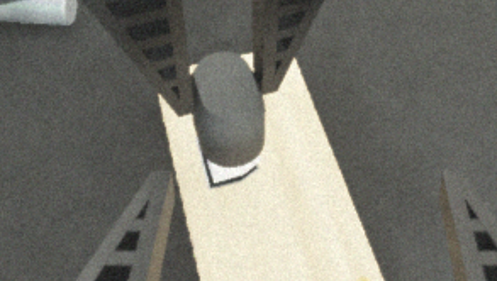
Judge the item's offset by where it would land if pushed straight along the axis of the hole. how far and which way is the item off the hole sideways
1 mm right
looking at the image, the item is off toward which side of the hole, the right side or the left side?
the right side
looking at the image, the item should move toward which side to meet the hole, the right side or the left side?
the left side
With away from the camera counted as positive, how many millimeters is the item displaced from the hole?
-3 mm
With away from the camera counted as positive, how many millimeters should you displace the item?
3 mm
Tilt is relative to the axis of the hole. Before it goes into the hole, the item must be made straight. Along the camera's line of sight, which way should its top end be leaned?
Away from the camera
